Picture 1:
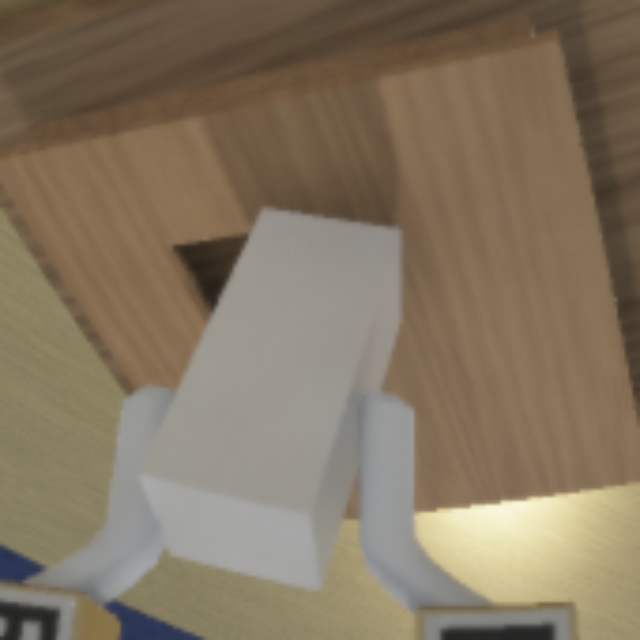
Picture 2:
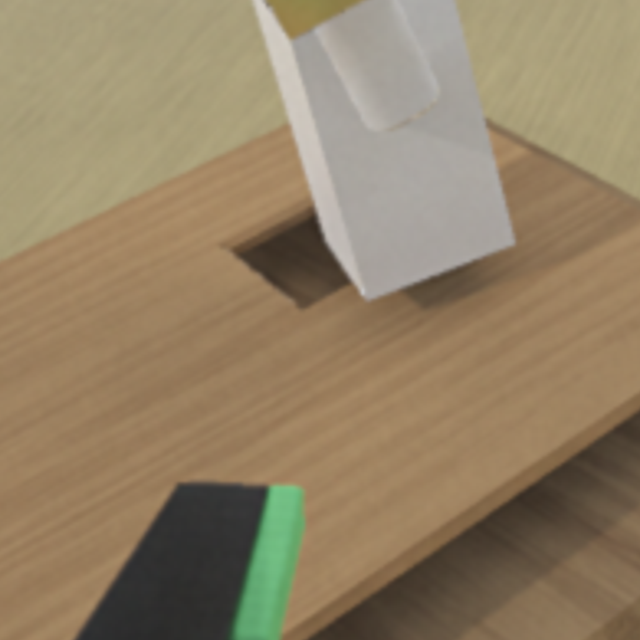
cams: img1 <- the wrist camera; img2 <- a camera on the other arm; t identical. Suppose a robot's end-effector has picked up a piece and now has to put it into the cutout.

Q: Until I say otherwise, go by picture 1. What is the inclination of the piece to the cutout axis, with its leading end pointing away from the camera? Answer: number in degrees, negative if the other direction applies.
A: -4
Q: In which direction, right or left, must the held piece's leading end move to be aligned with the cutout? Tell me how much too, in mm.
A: left, 10.9 mm
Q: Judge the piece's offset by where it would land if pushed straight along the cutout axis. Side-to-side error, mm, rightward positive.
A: 10.9 mm
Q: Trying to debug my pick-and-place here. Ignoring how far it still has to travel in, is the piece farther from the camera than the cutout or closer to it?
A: Closer
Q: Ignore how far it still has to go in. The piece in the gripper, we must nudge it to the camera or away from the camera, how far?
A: Away from the camera, 11.3 mm.
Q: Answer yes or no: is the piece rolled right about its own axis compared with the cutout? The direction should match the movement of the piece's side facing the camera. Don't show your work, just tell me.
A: yes
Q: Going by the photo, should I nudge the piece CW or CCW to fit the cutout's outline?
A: Nudge it 16° CCW.
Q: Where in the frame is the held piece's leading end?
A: [333, 267]
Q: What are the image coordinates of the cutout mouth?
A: [253, 287]
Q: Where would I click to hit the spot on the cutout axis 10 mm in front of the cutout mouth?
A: [241, 335]
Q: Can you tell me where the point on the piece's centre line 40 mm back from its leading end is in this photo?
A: [245, 506]
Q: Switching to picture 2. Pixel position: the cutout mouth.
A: [327, 239]
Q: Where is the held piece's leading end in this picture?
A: [418, 242]
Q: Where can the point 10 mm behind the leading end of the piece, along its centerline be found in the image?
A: [398, 172]
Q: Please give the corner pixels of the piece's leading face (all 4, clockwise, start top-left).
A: [326, 241], [463, 190], [515, 243], [366, 301]
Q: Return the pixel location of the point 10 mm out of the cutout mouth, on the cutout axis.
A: [312, 175]
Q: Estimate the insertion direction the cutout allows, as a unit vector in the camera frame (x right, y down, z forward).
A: [0.12, 0.86, 0.50]
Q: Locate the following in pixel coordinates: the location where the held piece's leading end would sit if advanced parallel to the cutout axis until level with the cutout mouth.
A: [422, 267]
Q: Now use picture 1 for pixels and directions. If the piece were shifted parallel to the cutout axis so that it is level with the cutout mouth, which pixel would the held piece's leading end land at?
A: [336, 249]
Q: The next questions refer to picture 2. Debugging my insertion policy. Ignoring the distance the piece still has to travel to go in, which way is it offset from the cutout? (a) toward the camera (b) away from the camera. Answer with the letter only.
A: a
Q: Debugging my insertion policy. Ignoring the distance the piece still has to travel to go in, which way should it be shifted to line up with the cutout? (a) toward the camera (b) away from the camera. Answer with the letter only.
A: b
